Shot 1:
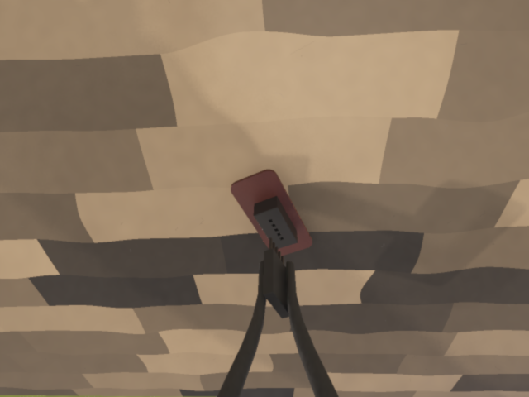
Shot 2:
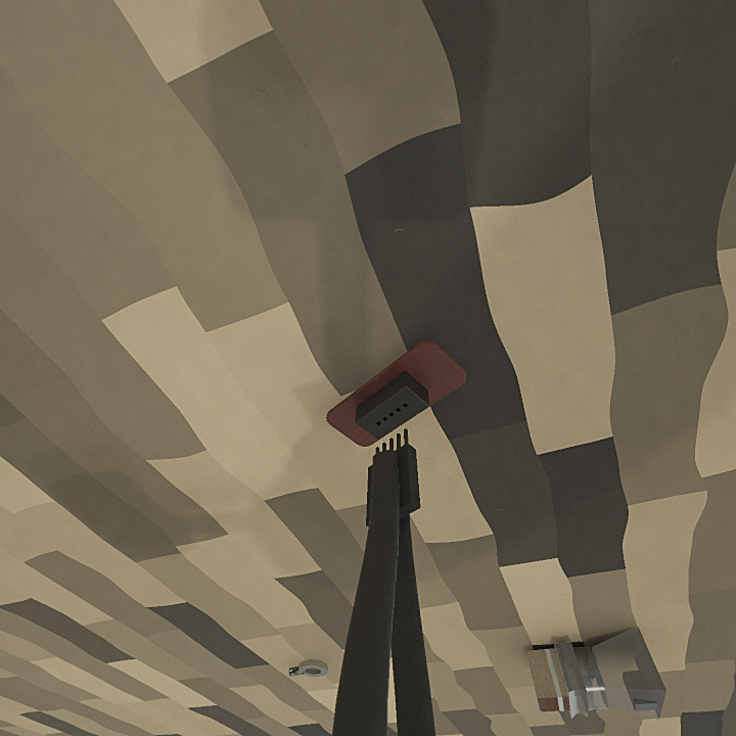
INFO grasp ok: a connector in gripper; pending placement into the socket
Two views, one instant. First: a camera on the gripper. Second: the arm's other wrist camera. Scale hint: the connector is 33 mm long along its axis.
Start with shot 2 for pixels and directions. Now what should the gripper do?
It's lined up and straight, so push it straight in.
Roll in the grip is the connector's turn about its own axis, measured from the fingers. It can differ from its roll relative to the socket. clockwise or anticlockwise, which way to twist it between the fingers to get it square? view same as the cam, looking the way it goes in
clockwise
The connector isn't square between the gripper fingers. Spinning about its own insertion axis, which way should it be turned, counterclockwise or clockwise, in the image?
clockwise
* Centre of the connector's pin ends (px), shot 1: [276, 247]
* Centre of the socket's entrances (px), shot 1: [276, 230]
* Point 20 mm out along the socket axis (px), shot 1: [276, 258]
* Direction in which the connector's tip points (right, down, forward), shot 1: [0.03, -0.59, 0.80]
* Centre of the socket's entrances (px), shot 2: [391, 414]
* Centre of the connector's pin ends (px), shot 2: [391, 439]
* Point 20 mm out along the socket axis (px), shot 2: [392, 453]
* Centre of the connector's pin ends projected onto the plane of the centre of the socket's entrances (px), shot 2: [391, 415]
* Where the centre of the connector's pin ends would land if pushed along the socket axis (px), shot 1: [276, 229]
